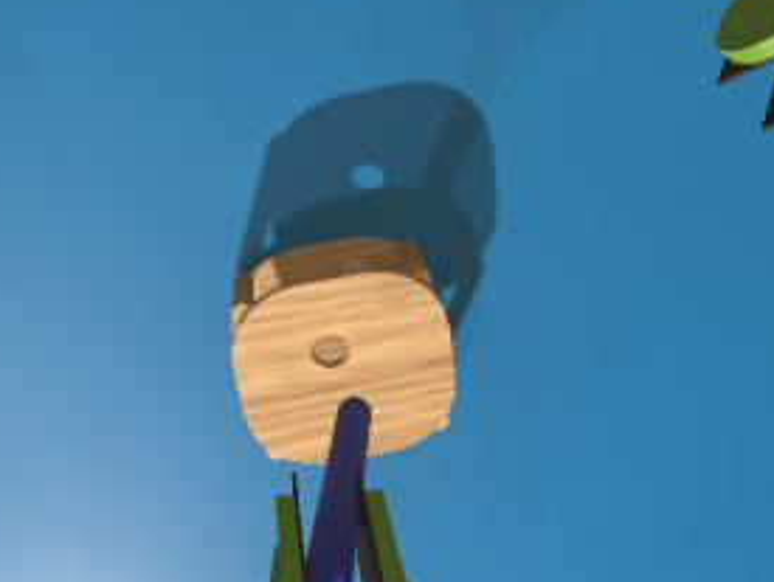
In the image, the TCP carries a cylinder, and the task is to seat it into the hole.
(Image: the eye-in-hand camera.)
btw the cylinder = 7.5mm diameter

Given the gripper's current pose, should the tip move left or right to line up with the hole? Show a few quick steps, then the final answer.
Tip at [354, 411], hole at [331, 350]
Gap along the axis ≈ 25.0 mm
Pushed straight in, it lands at [343, 357]
Its miss has a component of 10.0 px right
Scale that way ≈ 4.21 px/mm
Offset = 10.0 / 4.21 = 2.4 mm
=> Left

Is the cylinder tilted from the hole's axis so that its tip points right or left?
Right

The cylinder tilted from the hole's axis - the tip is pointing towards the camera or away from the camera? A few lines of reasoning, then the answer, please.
Tip at [354, 411]
50 mm back along its center line: [338, 509]
If it were straight, that would be at [387, 562]
The difference has a component of 53.8 px towards the camera
At about 4.6 px/mm, that's 53.8 / 4.6 = 11.7 mm
Its back end leans asin(11.7 / 50) = 14° that way, so its tip points away from the camera
=> Away

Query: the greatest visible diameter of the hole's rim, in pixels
35 px

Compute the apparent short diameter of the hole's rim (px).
30 px

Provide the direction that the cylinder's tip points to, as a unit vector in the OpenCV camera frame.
[0.13, -0.29, 0.95]

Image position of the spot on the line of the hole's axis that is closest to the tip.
[342, 404]
